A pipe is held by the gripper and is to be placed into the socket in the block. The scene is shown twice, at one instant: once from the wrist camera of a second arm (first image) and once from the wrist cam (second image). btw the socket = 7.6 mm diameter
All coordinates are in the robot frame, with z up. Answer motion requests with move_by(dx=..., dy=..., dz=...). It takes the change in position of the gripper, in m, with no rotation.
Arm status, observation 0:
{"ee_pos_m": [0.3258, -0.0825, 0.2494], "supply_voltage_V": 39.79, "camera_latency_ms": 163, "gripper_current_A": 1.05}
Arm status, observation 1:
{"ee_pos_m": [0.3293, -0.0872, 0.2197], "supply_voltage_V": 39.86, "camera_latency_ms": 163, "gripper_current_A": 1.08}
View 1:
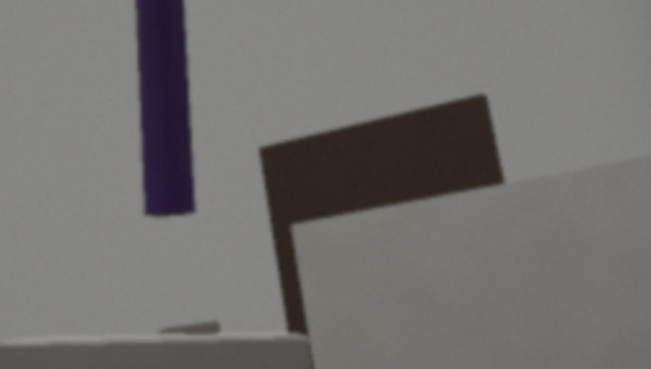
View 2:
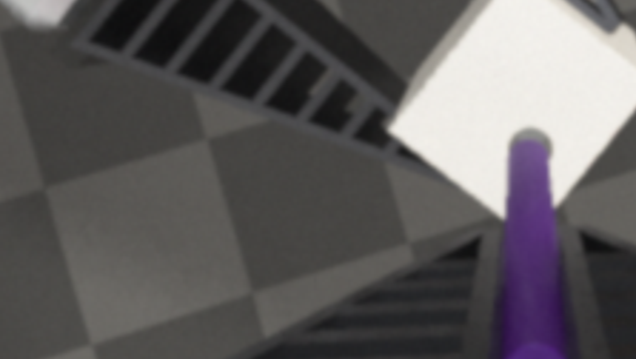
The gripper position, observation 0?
[0.3258, -0.0825, 0.2494]

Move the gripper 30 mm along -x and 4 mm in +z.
move_by(dx=-0.0300, dy=0.0000, dz=0.0040)
